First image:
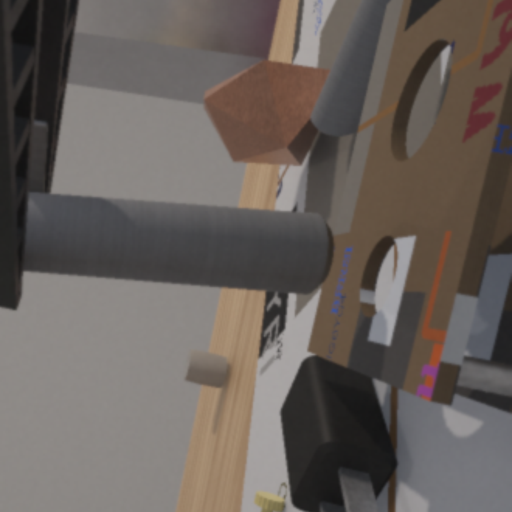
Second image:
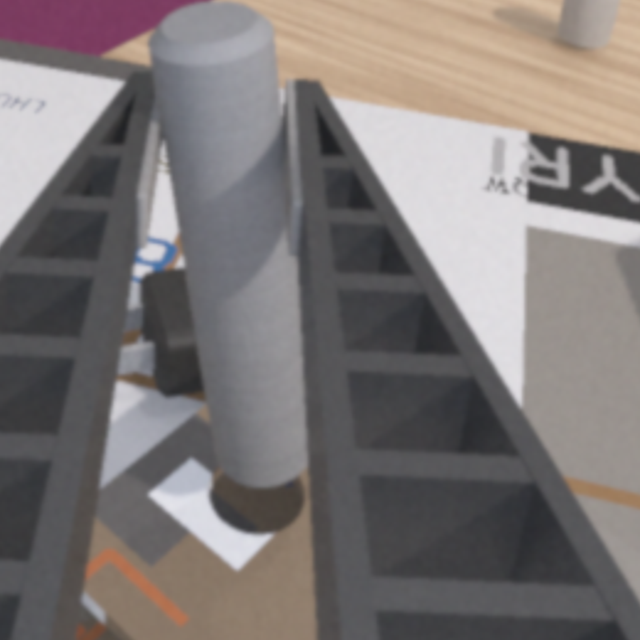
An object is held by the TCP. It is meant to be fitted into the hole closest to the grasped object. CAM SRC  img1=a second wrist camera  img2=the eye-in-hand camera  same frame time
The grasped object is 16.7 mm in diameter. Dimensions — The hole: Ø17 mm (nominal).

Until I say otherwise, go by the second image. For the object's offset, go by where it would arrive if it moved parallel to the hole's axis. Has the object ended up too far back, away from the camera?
No
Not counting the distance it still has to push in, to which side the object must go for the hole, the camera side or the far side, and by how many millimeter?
To the far side, 2.1 mm.
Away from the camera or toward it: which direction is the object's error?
Toward the camera.
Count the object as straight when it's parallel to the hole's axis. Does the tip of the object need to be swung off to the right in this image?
No.
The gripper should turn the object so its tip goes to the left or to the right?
So the tip goes to the left.
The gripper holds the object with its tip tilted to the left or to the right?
The tip is tilted to the right.
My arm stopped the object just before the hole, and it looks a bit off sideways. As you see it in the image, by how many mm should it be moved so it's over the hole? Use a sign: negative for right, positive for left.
+1.0 mm
